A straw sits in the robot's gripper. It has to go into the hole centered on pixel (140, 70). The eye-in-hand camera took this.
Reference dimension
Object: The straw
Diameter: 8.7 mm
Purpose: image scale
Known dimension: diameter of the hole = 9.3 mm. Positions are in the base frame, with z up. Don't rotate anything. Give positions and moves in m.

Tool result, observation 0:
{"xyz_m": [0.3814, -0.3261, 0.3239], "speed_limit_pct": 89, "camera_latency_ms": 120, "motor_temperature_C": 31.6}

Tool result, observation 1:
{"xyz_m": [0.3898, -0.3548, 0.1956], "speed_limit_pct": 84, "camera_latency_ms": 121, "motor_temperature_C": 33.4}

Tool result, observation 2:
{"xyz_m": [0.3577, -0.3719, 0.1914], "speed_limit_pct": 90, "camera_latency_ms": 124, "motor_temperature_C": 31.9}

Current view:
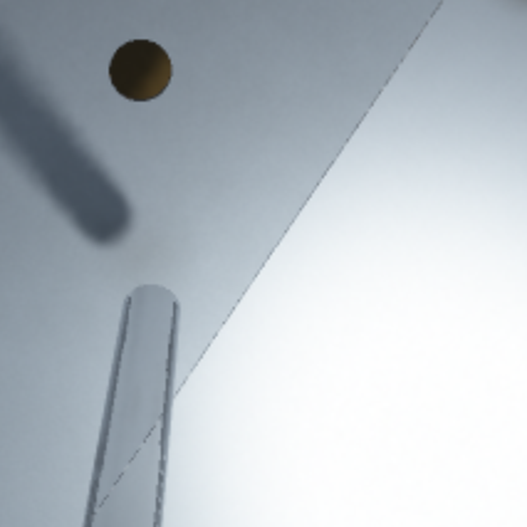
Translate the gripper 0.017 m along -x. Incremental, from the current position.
[-0.0170, 0.0000, 0.0000]
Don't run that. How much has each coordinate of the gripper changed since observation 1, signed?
[-0.0321, -0.0171, -0.0042]
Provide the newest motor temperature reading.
31.9 C
